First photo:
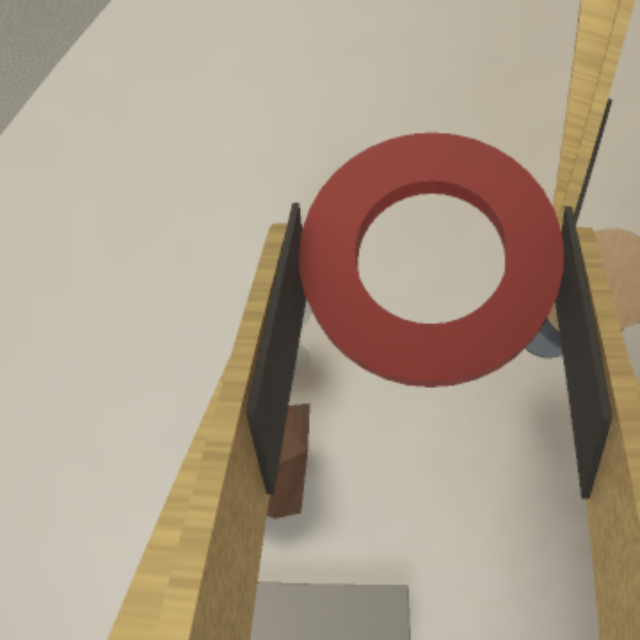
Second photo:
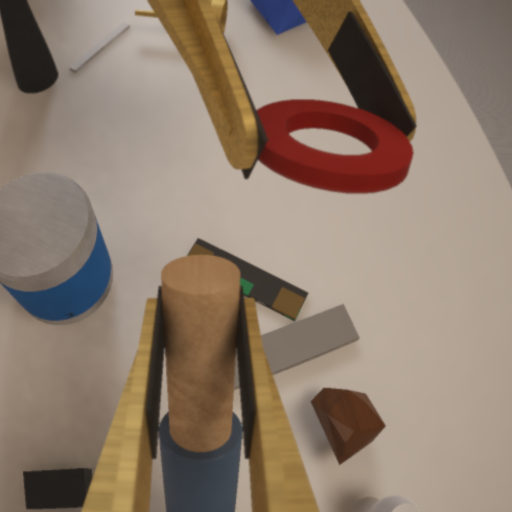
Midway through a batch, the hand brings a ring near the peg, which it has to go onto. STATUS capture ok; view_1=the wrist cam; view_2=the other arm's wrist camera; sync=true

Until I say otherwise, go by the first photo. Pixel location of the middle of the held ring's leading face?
(431,261)
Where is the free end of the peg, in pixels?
(613,278)
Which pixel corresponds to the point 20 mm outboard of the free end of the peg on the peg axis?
(633,264)
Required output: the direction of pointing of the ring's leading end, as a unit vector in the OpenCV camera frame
[0.04, 0.36, 0.93]
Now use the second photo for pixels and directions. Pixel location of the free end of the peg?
(200,273)
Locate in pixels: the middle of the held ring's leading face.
(329,149)
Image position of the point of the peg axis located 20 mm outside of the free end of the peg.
(200,190)
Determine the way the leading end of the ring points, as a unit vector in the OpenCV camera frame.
[-0.02, 0.69, 0.72]
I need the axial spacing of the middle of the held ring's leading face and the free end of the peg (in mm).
27 mm
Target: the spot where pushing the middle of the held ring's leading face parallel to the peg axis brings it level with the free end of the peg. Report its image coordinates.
(317,254)
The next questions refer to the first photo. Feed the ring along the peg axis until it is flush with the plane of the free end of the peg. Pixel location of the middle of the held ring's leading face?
(441,280)
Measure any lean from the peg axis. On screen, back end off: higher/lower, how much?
Higher, 13°
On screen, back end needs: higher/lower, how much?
Lower, 13°
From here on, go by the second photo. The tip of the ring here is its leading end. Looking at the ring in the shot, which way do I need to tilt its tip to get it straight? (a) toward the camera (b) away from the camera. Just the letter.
a
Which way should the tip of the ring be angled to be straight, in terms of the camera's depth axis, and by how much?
Toward the camera, 13°
